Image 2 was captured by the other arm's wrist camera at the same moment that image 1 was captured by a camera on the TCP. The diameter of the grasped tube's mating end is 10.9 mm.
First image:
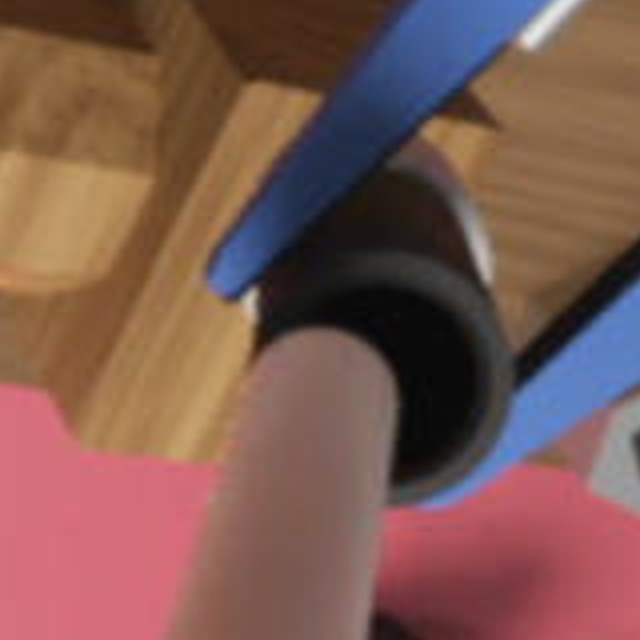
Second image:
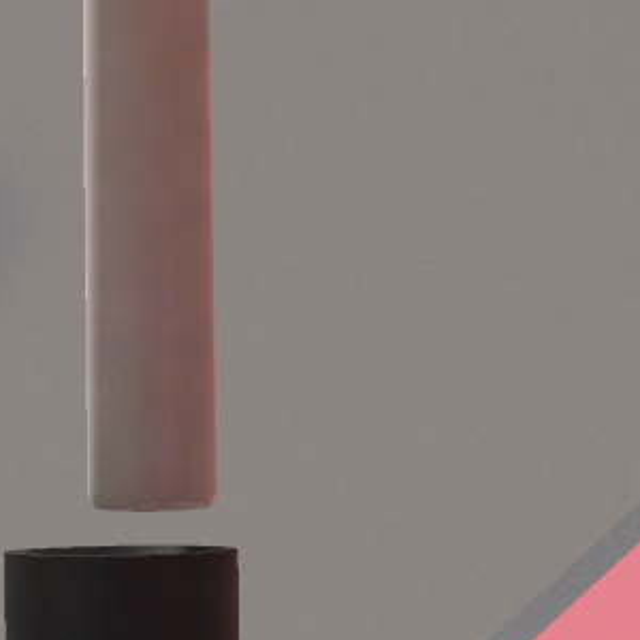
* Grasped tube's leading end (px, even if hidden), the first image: [320, 399]
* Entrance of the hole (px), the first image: [381, 382]
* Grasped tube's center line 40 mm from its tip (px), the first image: [275, 596]
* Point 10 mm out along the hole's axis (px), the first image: [386, 412]
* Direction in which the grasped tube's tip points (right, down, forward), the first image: [0.15, -0.29, 0.94]
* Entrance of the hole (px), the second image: [120, 550]
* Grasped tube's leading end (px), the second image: [152, 506]
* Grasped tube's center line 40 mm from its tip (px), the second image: [146, 43]
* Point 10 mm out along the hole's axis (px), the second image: [119, 427]
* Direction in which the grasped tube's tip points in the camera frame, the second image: [0.01, 1.00, -0.09]
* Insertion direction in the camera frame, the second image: [0.01, 1.00, 0.02]
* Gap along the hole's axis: 3.5 mm
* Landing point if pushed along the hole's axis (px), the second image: [153, 547]
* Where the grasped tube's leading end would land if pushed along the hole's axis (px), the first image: [320, 388]
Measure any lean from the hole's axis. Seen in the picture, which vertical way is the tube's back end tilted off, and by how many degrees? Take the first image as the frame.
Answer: Down, 4°
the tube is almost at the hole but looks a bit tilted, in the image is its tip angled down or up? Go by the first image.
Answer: its tip is angled up.
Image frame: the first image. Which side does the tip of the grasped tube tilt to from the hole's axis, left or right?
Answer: Right
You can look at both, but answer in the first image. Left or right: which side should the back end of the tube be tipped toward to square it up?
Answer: Right
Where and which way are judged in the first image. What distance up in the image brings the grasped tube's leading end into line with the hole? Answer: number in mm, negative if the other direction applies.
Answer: +0.6
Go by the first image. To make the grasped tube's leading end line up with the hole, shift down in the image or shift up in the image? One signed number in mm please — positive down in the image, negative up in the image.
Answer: -0.6
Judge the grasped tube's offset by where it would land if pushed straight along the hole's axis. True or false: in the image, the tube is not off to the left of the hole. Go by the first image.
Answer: False
